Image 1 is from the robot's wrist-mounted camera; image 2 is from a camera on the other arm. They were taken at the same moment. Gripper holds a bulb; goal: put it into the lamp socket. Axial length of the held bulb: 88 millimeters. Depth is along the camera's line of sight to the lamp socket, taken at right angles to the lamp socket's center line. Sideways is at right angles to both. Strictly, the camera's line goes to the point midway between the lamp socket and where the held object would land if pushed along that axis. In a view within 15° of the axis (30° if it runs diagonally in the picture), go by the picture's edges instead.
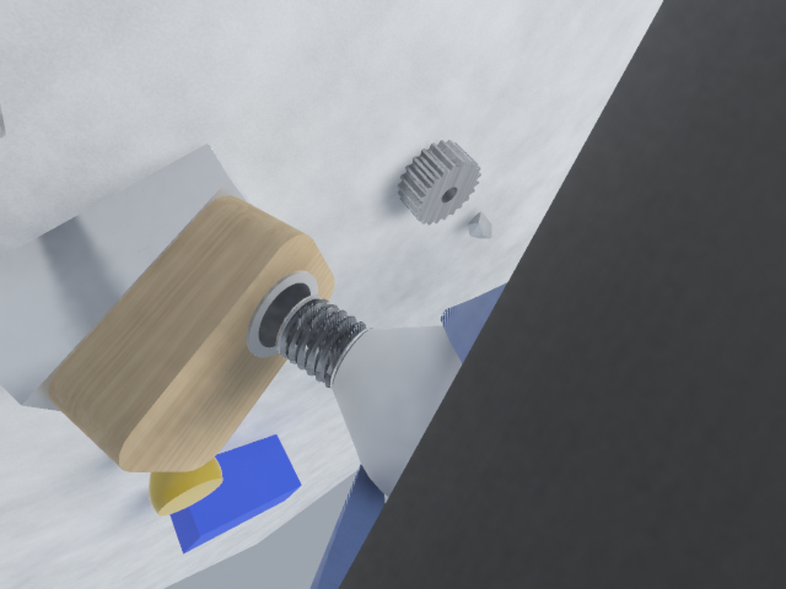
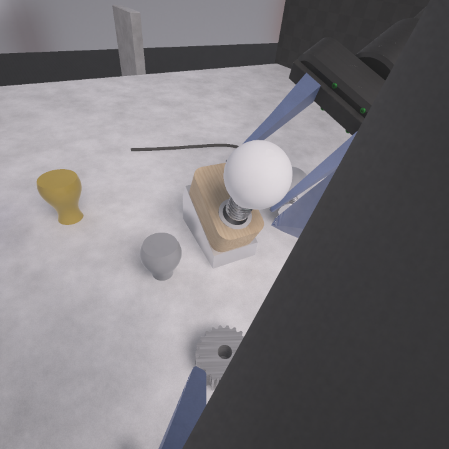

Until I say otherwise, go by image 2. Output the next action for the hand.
It's lined up and straight, so push it straight in.
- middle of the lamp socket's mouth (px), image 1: (286, 315)
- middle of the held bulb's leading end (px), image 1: (299, 324)
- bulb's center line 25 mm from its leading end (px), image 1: (354, 359)
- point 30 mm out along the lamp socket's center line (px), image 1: (351, 356)
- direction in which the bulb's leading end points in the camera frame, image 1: [-0.83, -0.46, 0.31]
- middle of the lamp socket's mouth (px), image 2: (235, 213)
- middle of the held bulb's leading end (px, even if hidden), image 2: (237, 210)
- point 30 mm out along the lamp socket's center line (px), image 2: (244, 198)
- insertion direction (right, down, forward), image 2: [-0.25, 0.44, 0.86]
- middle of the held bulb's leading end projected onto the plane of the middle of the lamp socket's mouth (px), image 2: (235, 213)
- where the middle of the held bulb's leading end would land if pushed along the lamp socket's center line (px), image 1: (285, 315)

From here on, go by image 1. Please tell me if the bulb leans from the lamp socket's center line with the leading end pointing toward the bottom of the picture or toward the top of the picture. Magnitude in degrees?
0.4° up
